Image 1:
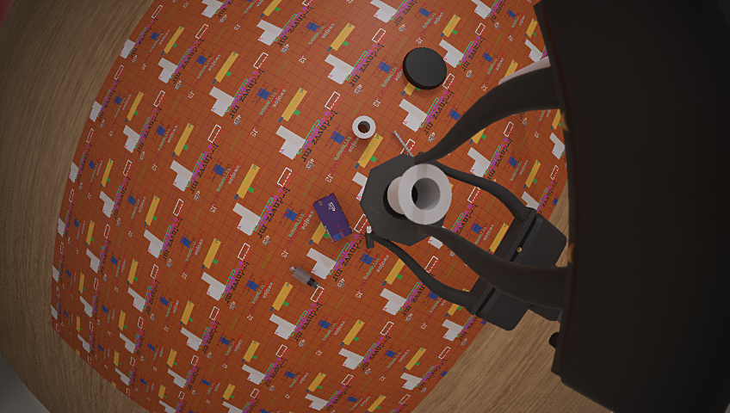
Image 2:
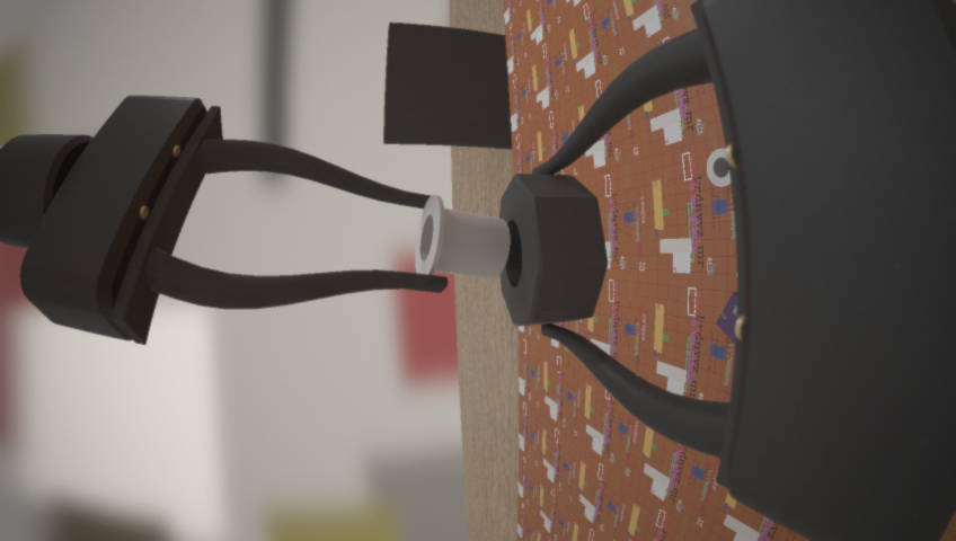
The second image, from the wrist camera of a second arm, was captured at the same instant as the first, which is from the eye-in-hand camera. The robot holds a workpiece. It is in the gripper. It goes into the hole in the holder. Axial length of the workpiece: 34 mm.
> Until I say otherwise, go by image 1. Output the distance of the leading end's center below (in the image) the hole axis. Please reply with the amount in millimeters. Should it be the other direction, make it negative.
-3
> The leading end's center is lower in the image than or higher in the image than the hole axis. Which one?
higher
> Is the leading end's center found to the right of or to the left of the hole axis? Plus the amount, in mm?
0 mm
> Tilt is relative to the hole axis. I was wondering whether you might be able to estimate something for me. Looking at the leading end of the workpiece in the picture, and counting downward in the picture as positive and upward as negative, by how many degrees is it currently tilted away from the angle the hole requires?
+2°
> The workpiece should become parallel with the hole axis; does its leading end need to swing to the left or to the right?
right
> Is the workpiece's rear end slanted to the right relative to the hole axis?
yes
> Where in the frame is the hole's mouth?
(403, 198)
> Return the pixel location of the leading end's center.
(405, 195)
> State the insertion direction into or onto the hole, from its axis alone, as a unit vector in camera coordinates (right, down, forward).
[0.02, -0.05, 1.00]
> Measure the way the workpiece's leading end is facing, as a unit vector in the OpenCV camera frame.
[-0.26, -0.02, 0.97]
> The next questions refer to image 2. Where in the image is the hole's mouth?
(512, 253)
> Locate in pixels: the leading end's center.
(495, 248)
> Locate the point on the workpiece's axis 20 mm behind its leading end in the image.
(455, 242)
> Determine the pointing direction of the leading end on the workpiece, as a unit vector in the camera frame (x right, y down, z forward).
[0.92, 0.12, 0.38]
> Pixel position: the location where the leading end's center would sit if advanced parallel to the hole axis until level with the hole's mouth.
(511, 247)
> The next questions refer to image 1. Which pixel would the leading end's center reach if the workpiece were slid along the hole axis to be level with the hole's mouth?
(404, 195)
